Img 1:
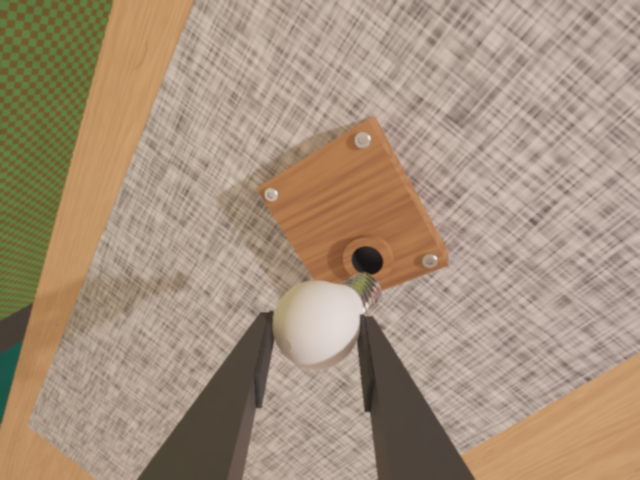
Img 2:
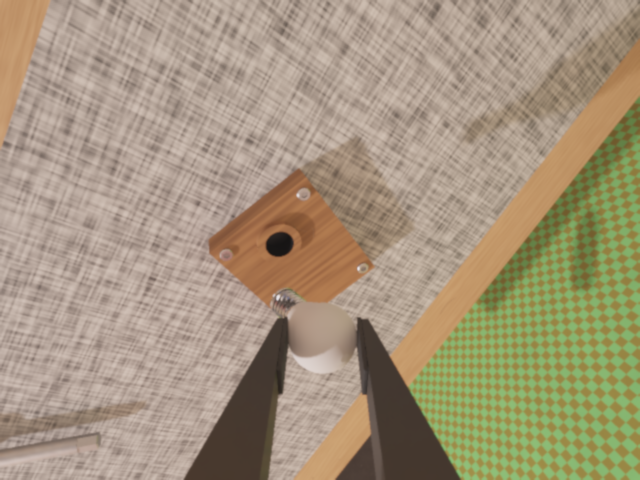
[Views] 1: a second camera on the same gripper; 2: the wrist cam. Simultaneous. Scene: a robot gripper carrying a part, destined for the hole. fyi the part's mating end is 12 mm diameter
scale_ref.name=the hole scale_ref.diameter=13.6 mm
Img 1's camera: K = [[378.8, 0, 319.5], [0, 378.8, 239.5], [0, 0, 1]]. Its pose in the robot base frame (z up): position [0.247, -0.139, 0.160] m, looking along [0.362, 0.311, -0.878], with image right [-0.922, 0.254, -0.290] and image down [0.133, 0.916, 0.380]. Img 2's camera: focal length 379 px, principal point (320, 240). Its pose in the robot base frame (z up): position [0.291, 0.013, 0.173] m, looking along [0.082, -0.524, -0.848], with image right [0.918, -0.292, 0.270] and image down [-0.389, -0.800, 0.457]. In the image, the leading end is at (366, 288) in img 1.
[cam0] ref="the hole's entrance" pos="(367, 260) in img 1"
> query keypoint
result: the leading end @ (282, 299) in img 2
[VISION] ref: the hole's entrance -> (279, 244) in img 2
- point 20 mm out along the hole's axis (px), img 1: (357, 284)
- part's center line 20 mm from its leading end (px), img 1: (330, 314)
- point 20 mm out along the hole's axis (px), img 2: (288, 266)
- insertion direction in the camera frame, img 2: [-0.27, -0.46, 0.85]
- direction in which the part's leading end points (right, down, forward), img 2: [-0.61, -0.39, 0.69]
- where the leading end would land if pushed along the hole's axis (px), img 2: (269, 258)
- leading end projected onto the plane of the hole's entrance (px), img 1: (381, 248)

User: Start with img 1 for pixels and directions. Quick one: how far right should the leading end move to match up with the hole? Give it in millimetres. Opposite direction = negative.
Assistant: -3.7

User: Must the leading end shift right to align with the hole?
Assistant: no

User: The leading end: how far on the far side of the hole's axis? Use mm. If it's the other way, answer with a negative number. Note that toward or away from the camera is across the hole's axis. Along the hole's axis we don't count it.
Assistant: -7.8

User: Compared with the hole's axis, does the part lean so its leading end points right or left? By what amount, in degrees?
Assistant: right, 22 degrees

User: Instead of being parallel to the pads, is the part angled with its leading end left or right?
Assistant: right

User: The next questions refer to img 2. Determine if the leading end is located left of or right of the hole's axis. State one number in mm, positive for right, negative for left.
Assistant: -6.8
